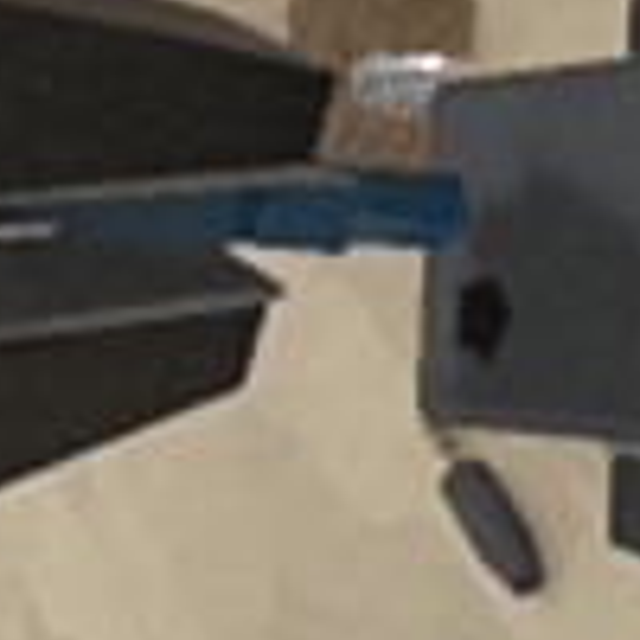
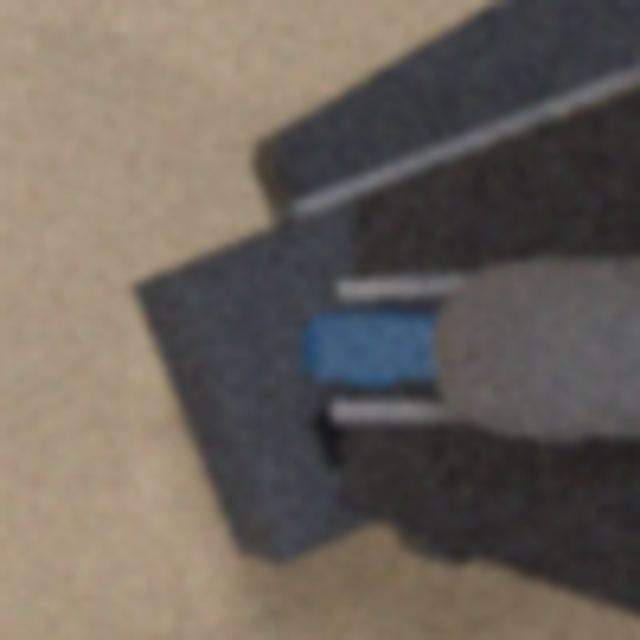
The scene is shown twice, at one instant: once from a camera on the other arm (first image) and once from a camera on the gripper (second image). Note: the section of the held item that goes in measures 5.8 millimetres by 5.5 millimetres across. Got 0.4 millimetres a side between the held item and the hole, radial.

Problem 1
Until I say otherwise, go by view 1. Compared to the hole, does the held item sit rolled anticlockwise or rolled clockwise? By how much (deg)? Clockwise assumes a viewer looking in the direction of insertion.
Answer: clockwise, 21°
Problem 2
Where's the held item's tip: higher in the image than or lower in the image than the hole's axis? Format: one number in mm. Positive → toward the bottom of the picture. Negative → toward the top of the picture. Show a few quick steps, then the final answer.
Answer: Tip at (447, 208), hole at (479, 316)
Gap along the axis ≈ 3.4 mm
Pushed straight in, it lands at (485, 211)
Its miss has a component of 104.2 px toward the top of the picture
Scale that way ≈ 13.88 px/mm
Offset = 104.2 / 13.88 = 7.5 mm
Final answer: -7.5
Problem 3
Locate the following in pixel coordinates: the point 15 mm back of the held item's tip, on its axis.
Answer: (261, 195)
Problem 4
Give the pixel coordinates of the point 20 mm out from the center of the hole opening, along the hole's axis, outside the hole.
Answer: (238, 302)
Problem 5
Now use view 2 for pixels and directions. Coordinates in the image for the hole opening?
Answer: (350, 432)
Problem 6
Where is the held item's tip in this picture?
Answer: (332, 346)
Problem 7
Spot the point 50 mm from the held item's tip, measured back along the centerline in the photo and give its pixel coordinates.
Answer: (595, 347)
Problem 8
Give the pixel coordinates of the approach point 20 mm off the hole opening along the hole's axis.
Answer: (440, 435)
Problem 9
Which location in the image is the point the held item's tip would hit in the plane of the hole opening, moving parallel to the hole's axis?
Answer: (319, 348)
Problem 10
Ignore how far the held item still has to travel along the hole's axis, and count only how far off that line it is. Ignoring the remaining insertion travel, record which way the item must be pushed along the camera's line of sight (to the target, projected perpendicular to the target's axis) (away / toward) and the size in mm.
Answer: Away, 2.6 mm
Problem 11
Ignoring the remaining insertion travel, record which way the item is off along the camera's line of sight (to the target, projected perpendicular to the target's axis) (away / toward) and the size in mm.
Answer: Toward, 2.6 mm
